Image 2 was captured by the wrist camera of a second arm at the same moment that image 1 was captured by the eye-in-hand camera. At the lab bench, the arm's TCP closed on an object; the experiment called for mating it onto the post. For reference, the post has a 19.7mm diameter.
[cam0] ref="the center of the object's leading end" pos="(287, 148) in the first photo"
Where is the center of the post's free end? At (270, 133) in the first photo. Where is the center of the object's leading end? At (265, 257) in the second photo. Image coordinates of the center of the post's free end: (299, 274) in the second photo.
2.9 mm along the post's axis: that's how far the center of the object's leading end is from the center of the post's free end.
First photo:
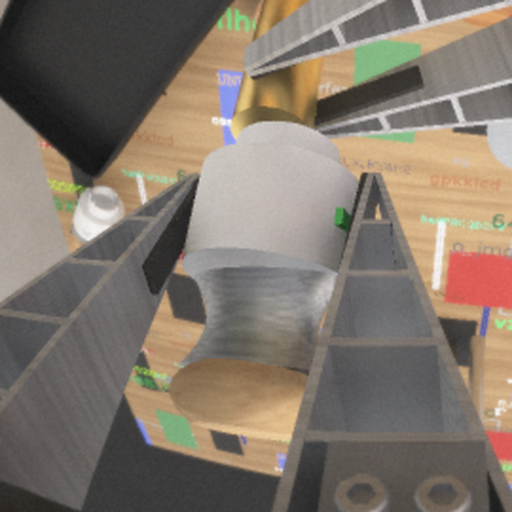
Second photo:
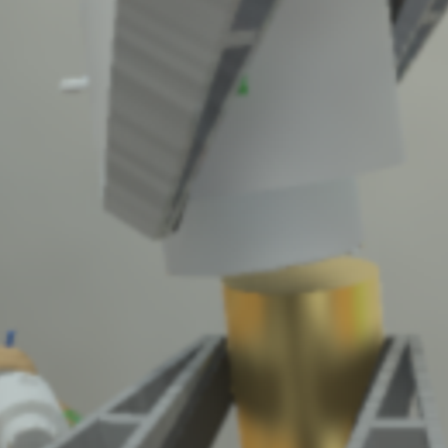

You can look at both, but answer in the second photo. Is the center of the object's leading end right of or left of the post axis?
Left
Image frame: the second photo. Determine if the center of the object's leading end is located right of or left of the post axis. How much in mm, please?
Left, 4.0 mm
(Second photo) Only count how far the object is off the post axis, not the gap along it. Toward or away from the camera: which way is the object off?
Toward the camera
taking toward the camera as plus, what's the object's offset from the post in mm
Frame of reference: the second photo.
+2.4 mm
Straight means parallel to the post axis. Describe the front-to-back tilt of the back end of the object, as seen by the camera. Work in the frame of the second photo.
Leaning away from the camera
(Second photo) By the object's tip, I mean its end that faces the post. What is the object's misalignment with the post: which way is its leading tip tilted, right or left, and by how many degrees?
Right, 4 degrees
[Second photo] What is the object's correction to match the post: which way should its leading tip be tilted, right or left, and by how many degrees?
Left, 4 degrees
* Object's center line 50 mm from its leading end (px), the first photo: (256, 360)
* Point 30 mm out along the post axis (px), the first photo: (251, 246)
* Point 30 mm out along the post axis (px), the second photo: (284, 28)
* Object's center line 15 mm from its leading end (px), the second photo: (248, 133)
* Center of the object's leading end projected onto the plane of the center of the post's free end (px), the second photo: (267, 281)
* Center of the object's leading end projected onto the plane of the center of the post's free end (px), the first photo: (289, 139)
